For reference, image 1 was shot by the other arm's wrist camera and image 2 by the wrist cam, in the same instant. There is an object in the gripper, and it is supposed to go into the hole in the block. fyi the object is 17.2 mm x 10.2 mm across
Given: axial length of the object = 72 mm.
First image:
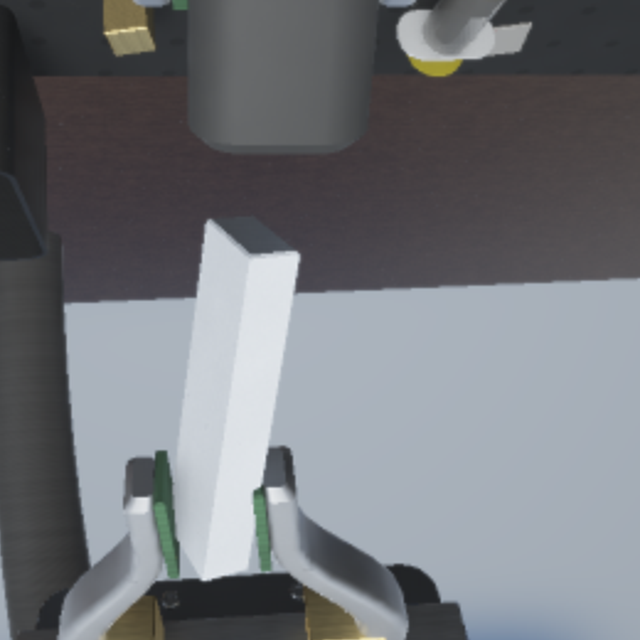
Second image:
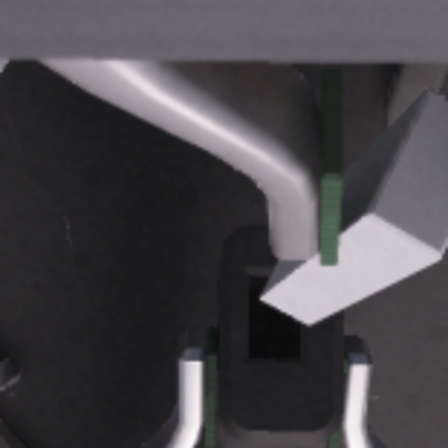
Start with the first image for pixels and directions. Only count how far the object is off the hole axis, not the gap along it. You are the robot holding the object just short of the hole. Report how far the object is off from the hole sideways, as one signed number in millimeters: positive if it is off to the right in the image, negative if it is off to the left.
-3.5 mm
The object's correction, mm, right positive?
3.5 mm
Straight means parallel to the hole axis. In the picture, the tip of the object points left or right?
right
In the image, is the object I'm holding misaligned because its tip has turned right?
Yes
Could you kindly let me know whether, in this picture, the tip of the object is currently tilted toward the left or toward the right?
The tip is tilted toward the right.
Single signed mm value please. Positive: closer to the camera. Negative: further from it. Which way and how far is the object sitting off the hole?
-1.3
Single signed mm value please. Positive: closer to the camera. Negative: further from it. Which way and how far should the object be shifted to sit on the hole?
1.3
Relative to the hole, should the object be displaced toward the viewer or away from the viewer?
Toward the viewer
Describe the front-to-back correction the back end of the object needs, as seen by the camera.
Leaning away from the camera
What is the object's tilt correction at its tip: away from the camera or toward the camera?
The tip needs 7.4° toward the camera.
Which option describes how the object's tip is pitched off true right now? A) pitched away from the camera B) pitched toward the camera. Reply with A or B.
A
